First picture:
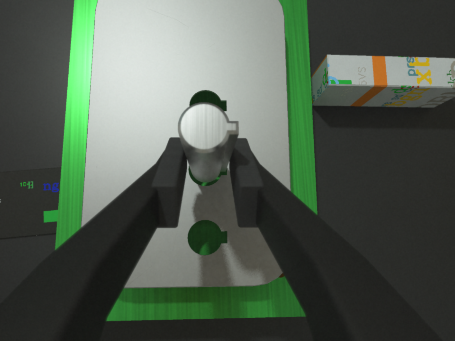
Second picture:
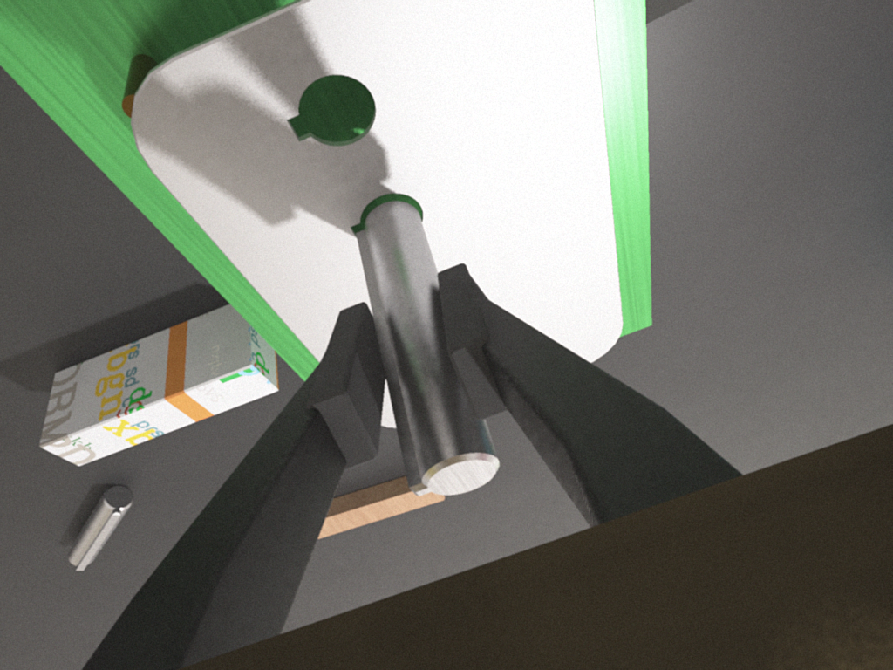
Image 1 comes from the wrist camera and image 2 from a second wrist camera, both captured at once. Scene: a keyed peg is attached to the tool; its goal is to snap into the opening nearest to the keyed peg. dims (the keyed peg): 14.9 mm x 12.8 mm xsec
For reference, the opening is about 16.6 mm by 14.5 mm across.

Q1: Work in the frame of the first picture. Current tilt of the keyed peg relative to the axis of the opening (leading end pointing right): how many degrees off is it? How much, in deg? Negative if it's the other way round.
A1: 0.2

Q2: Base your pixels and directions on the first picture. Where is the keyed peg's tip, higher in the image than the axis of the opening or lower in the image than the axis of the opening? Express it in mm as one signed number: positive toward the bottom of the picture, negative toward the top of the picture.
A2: -1

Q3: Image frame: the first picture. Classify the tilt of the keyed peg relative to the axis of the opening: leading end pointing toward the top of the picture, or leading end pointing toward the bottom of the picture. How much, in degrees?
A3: Up, 0.3 degrees

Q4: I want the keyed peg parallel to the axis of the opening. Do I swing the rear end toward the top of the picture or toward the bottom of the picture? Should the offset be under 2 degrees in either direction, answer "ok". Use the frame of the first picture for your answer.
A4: ok

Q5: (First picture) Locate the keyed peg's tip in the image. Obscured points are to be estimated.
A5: [205, 167]

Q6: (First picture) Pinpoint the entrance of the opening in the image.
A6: [205, 169]

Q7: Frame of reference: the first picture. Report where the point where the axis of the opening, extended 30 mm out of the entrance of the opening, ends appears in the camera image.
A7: [205, 155]

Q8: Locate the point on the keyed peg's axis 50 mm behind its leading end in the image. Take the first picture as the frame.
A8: [204, 140]

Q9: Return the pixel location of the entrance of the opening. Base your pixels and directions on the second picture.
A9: [392, 219]

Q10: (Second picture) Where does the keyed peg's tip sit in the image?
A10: [392, 222]

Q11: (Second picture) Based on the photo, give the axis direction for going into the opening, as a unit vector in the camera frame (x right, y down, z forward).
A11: [-0.23, -0.76, 0.61]

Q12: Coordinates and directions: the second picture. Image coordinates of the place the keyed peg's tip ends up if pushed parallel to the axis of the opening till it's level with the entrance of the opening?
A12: [392, 221]

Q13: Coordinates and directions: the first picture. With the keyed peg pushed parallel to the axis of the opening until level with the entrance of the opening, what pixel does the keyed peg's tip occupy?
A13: [205, 168]

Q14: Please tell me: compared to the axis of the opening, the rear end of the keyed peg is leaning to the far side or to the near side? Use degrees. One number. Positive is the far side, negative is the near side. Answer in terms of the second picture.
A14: -0.4
